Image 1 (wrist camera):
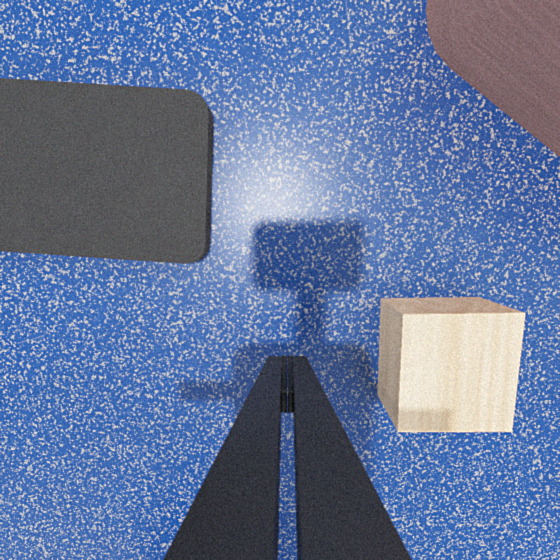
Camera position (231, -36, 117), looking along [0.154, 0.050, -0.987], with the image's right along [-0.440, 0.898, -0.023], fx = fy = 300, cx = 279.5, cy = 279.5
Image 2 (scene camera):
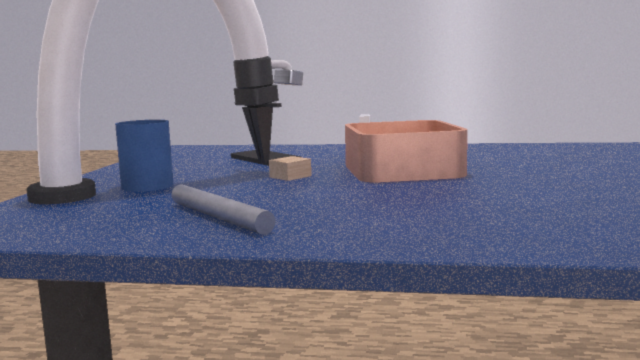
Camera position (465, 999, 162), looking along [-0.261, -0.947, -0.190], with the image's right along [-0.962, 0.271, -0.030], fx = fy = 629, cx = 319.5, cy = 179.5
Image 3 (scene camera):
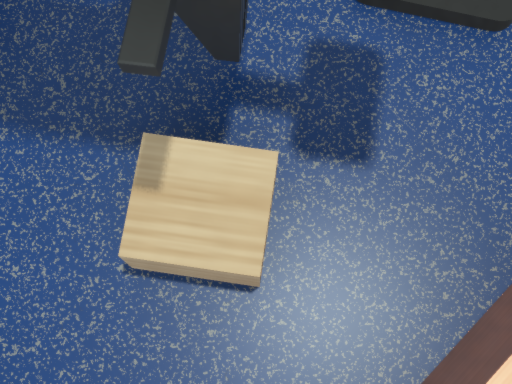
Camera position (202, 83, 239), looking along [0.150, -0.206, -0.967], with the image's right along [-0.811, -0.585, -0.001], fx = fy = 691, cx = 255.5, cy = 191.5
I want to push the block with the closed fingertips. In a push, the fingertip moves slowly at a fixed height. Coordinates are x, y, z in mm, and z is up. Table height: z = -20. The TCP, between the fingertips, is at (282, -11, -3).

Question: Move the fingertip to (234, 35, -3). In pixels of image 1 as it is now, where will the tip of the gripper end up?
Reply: (439, 313)

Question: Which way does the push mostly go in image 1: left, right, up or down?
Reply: right

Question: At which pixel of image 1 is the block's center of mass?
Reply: (441, 359)

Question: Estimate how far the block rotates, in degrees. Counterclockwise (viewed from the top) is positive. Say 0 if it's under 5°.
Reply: -38

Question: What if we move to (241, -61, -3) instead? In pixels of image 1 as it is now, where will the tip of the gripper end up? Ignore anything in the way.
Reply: (219, 224)
